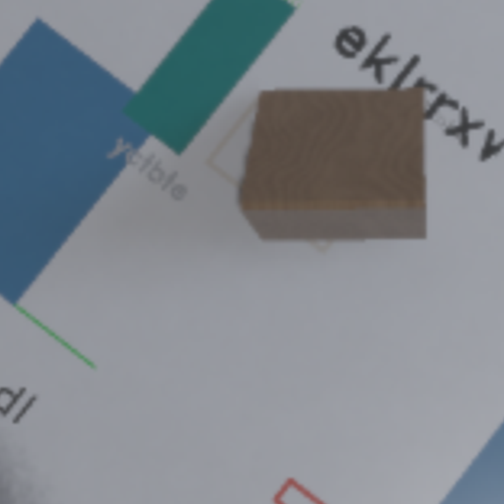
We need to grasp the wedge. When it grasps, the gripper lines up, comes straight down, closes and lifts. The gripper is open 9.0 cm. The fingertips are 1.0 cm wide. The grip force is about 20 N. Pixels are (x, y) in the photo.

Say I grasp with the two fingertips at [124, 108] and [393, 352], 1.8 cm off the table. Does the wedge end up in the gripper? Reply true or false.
false
